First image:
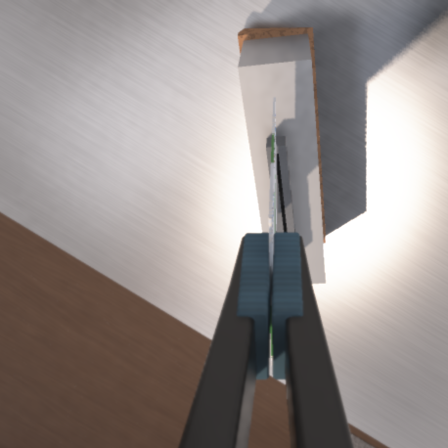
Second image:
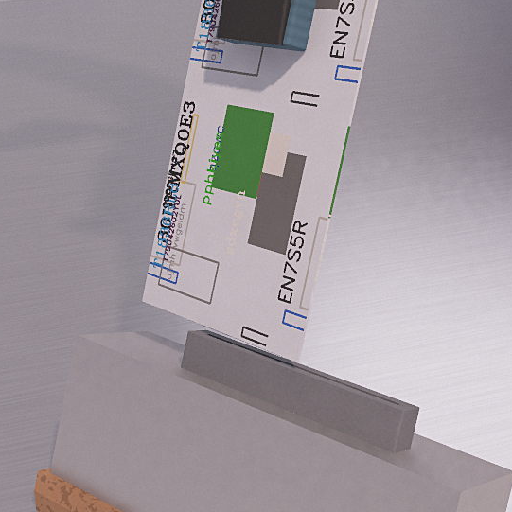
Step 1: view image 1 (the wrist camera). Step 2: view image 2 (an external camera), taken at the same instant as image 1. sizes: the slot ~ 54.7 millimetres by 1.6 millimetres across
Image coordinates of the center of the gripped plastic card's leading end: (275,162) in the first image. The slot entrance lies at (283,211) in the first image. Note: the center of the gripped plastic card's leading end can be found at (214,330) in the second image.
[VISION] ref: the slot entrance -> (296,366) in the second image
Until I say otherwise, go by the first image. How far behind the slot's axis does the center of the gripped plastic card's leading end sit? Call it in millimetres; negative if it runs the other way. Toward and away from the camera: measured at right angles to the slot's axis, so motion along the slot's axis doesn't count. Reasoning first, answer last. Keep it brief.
The first image: tip at (275,162), slot at (283,211)
The second image: tip at (214,330), slot at (296,366)
Let g be the gap along the axis, d the offset away from the first image's camera, and s the offset to the right in the first image
s ≈ -3.6 mm
In the first image it looks -19.9 mm out along the axis: 0.52 g + 0.86 d + 0.01 s = -19.9
In the second image it looks 4.3 mm out along the axis: 0.98 g - 0.13 d + 0.17 s = 4.3
Solving: g = 1.8 mm, d = -24.2 mm
=> -24.2

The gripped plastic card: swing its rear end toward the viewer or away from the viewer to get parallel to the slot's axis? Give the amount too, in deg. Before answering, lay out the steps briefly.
If it were straight, the gripped plastic card would be seen about 26° from end-on
It's seen about 26° from end-on
Its rear end leans 26 - 26 = 0°
=> 0°

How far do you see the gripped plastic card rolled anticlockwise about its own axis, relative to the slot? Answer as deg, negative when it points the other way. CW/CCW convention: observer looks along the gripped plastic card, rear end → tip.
-6
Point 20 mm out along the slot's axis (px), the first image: (283,237)
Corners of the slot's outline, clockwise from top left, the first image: (274,155), (278,155), (290,260), (287,260)
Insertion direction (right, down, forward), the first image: [0.01, -0.60, 0.80]
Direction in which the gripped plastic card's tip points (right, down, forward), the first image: [0.01, -0.60, 0.80]
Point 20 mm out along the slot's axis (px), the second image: (314,284)
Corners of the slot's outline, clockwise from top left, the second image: (207,334), (211,334), (398,403), (394,403)
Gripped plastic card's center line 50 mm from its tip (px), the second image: (255,131)
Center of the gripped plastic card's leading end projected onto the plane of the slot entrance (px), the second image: (213,337)
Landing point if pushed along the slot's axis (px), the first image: (275,160)

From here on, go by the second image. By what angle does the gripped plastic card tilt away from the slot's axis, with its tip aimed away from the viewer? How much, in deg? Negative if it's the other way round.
0

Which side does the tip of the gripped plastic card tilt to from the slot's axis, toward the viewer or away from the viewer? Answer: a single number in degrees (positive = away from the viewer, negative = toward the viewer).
0
